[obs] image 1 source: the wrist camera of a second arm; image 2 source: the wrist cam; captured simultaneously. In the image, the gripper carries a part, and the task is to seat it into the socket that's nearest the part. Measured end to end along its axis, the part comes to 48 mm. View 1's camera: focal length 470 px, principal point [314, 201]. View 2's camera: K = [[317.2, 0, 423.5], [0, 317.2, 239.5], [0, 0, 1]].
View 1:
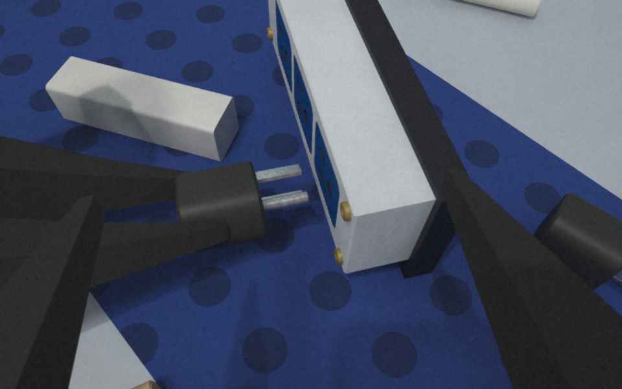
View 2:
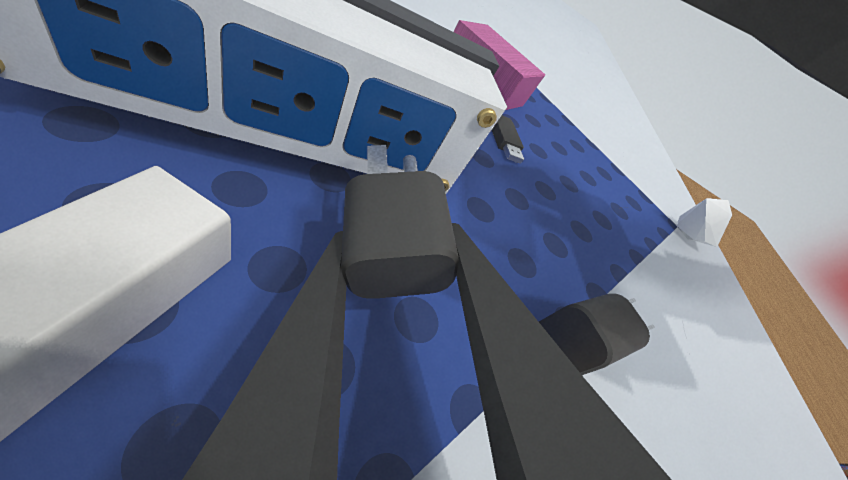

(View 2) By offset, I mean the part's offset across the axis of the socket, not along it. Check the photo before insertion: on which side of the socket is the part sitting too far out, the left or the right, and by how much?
The left, 3 mm
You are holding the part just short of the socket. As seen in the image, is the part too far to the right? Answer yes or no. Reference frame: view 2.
No
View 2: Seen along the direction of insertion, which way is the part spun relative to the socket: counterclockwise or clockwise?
It's spun counterclockwise.
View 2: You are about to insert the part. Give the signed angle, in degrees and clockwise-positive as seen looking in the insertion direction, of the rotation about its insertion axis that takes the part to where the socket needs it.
+24°
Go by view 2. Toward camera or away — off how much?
6 mm away from the camera.
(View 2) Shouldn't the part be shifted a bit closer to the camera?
Yes
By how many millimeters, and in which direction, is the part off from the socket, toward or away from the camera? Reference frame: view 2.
6 mm away from the camera
